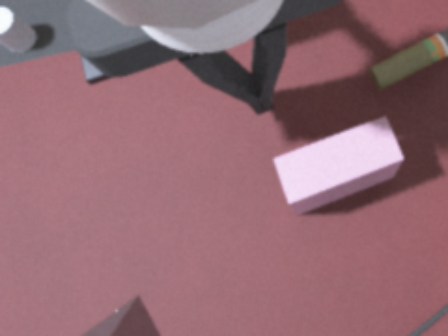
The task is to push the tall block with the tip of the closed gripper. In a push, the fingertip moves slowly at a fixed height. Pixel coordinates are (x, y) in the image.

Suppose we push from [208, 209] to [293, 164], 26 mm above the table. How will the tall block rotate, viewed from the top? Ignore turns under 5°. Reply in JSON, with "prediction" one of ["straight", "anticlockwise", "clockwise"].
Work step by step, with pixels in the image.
In the image, it goes mostly right.
The center of mass is at [338, 168].
The push's line passes above the center of mass.
Pushing right, above the center of mass, turns it clockwise.
Answer: {"prediction": "clockwise"}
